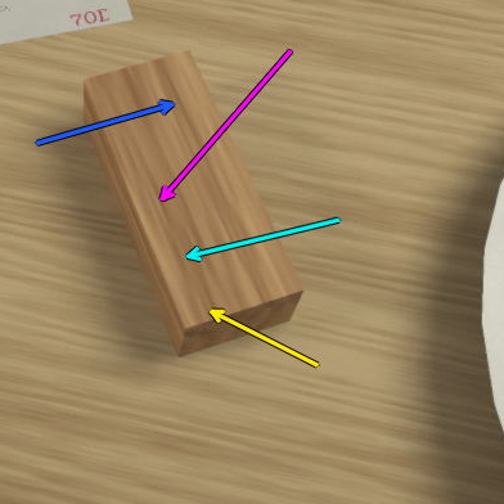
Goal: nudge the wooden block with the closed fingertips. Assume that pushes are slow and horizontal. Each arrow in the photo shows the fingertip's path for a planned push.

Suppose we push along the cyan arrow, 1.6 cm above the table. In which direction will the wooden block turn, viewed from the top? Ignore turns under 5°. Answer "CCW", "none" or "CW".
CW
